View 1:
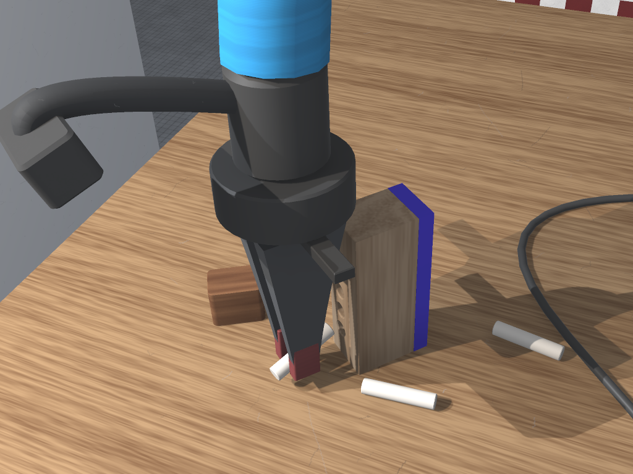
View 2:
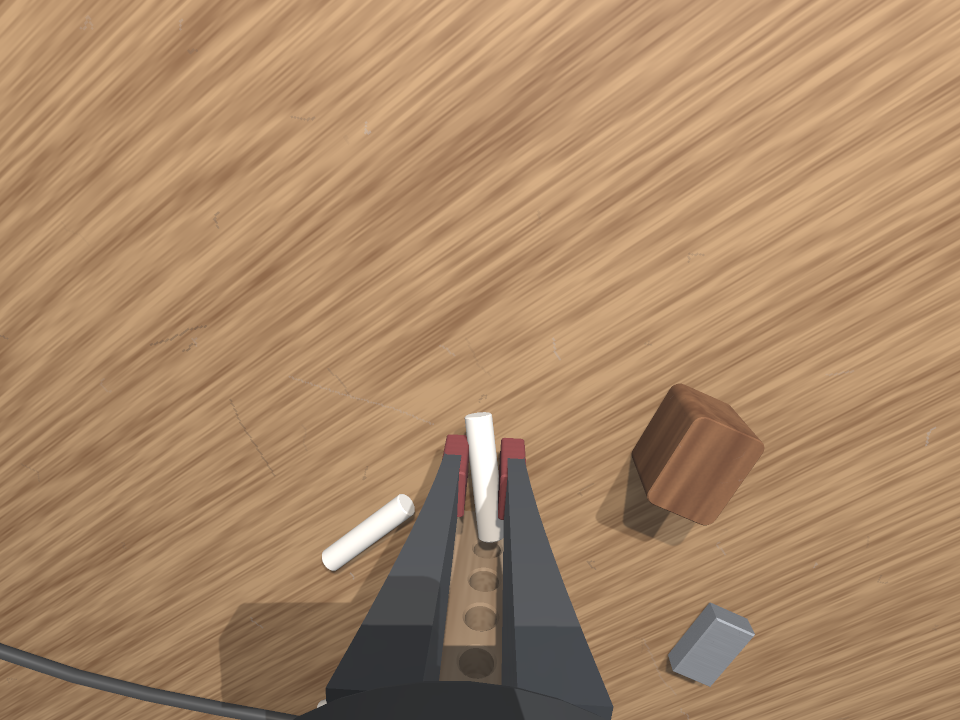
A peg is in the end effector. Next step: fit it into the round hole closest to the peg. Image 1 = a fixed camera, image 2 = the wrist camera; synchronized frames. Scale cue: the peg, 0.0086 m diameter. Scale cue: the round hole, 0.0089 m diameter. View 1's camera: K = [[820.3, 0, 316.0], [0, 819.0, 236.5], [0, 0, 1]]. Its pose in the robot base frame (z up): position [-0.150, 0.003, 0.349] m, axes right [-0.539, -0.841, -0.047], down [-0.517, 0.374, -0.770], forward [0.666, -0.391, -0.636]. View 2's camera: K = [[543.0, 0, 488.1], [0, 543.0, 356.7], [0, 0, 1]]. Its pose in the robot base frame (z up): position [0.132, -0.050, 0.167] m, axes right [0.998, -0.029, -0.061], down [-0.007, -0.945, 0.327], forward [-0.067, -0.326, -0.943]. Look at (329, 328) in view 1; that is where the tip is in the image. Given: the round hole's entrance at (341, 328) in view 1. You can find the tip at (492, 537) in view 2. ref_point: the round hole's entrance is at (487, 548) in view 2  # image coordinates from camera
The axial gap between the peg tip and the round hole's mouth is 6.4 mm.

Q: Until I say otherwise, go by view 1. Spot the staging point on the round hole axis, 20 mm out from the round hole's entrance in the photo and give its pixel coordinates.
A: (309, 341)
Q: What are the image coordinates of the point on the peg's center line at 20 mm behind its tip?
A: (302, 351)
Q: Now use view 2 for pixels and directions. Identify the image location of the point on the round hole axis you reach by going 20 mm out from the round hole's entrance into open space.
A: (491, 495)
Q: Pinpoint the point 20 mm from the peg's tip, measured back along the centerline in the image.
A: (485, 476)
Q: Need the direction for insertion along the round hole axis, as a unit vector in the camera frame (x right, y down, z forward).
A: [-0.06, 0.94, 0.33]
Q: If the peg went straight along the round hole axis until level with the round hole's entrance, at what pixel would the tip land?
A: (491, 553)
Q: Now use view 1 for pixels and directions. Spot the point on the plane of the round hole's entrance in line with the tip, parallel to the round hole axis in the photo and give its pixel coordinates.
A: (339, 323)
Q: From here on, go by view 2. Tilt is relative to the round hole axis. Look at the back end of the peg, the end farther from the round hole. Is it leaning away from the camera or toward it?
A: Away
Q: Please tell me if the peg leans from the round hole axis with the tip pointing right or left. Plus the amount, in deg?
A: 10° right
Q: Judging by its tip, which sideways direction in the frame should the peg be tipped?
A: Left
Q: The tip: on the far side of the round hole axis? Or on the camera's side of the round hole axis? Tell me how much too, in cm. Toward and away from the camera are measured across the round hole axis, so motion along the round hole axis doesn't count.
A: 0.26 cm to the camera's side
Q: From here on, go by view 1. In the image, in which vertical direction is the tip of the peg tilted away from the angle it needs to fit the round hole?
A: Up
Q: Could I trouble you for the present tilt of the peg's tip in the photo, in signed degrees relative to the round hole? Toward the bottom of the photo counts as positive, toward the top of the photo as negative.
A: -17°
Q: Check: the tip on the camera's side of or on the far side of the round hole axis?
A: camera's side
